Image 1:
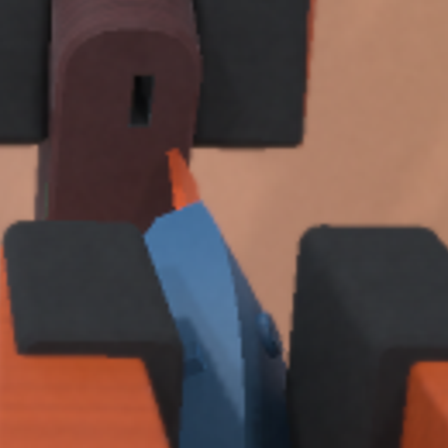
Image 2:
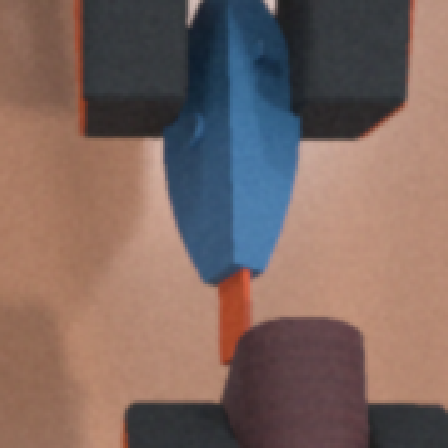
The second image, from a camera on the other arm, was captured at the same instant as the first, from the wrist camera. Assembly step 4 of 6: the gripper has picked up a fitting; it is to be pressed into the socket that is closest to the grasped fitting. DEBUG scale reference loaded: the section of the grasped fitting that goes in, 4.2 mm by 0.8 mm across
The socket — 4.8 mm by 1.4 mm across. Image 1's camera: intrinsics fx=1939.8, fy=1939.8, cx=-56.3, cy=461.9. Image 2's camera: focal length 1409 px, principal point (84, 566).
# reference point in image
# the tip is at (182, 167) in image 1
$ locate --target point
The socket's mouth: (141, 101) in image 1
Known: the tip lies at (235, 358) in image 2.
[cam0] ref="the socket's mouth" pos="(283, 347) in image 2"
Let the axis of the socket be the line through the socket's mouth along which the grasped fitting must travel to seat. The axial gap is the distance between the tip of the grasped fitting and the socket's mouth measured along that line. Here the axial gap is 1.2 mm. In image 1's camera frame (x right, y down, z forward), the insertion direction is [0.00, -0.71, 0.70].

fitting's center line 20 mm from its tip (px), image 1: (205, 329)
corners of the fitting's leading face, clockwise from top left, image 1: (167, 150), (177, 146), (197, 183), (187, 187)
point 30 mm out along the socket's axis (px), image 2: (273, 61)
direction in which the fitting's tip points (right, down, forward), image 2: [0.00, 0.97, -0.25]
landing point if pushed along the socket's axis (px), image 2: (236, 370)
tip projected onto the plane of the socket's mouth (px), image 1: (181, 158)

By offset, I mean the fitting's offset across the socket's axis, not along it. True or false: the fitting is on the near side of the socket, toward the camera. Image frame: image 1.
False

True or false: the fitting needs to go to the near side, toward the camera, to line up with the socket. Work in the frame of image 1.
True

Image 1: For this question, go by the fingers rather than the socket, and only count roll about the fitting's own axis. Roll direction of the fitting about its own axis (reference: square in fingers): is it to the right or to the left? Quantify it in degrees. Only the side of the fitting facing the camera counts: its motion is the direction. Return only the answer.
29.2° left

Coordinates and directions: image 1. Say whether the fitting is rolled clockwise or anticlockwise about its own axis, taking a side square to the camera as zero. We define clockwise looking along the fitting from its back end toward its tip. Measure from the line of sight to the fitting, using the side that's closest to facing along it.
anticlockwise

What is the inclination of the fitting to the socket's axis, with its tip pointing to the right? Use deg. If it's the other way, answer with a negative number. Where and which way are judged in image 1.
0.0

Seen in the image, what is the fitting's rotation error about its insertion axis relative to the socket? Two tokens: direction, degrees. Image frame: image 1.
anticlockwise 29.2

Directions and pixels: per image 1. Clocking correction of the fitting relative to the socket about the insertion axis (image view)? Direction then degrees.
CW 29.2 deg
